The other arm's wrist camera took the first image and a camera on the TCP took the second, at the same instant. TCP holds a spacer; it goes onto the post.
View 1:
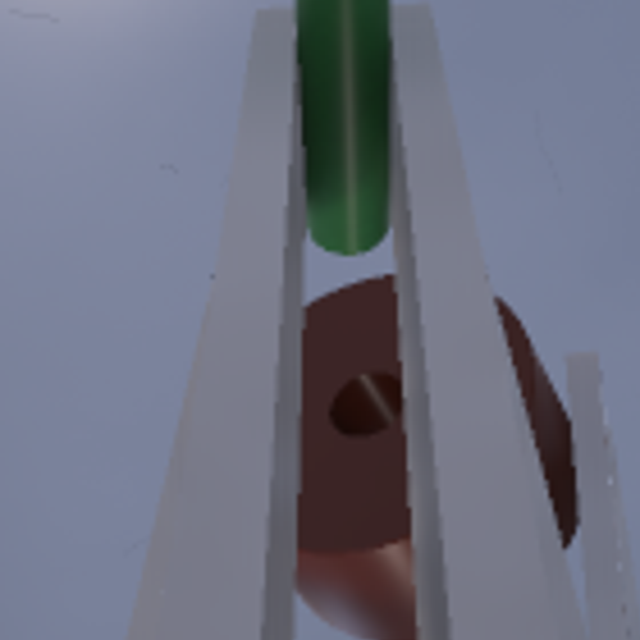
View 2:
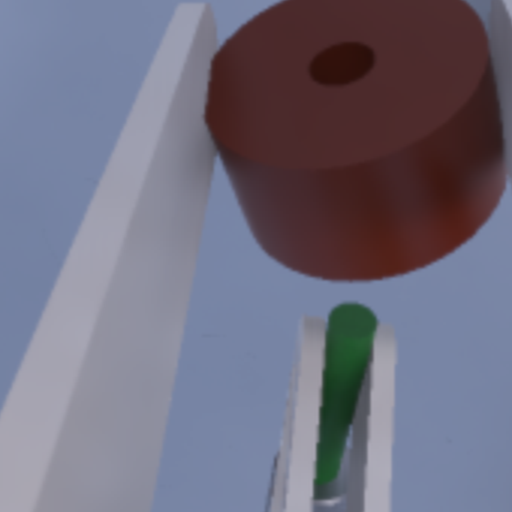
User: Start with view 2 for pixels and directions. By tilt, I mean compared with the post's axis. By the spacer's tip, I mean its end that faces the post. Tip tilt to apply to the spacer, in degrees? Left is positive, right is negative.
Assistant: +19.5°
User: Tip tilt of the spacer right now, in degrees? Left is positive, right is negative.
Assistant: -19.5°
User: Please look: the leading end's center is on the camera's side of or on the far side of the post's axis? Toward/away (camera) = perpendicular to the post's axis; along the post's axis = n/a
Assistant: camera's side
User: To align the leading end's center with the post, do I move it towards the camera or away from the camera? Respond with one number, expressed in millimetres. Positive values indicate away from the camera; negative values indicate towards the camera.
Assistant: 1.2
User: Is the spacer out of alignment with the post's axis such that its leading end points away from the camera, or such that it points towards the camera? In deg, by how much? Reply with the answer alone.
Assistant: 8.8° away
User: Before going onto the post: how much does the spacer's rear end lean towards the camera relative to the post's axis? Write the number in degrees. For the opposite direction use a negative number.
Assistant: 8.8
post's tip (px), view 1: [348, 222]
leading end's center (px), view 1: [367, 404]
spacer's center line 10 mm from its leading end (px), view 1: [402, 458]
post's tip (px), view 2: [353, 320]
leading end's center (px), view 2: [374, 178]
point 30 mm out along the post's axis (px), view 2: [389, 160]
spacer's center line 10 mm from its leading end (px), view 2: [358, 121]
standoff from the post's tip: 27.7 mm
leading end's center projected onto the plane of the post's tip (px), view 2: [342, 324]
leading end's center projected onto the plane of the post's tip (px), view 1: [366, 231]
